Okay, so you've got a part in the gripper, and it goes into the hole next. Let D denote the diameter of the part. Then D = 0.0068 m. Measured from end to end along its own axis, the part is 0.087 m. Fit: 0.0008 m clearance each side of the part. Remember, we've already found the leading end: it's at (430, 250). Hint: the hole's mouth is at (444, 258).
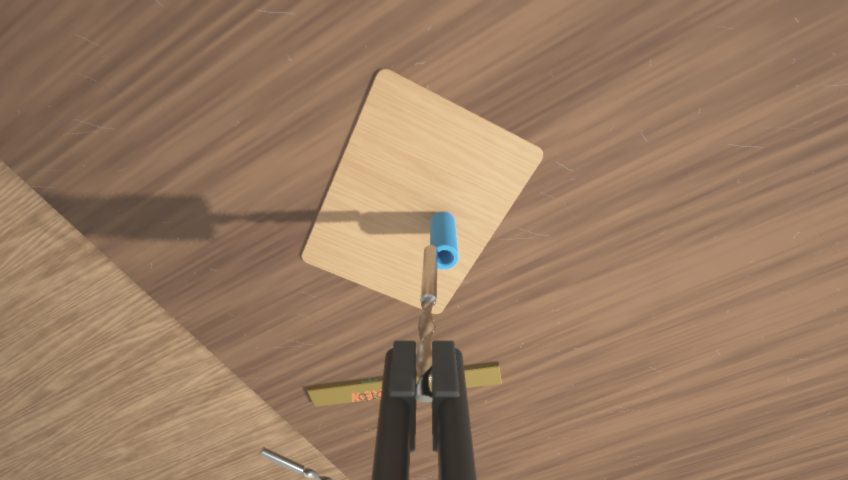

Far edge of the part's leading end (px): (431, 255)
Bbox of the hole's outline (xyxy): [435, 250, 452, 265]
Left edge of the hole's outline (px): (435, 258)
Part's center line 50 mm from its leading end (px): (427, 320)
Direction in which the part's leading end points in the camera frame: [0.04, -0.52, 0.85]
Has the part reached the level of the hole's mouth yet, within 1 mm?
Yes
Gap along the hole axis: 0 mm
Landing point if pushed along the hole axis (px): (430, 250)
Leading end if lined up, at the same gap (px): (444, 258)
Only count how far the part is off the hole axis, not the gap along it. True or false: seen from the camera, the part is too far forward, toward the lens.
True
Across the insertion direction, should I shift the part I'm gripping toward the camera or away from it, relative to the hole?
I should shift it away from the camera.
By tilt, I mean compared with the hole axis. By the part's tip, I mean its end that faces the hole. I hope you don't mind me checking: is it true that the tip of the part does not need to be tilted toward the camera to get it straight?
Yes
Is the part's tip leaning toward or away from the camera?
It's leaning toward the camera.
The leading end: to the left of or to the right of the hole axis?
Left
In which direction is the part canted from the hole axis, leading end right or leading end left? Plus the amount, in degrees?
Right, 1°
